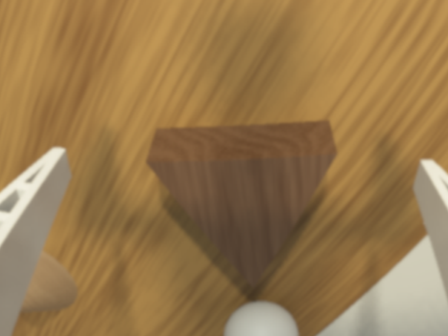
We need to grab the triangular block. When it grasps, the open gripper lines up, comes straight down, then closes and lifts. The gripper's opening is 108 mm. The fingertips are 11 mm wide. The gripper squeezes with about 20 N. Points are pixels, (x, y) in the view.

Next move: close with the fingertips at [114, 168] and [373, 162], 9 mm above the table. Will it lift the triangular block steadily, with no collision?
Yes.
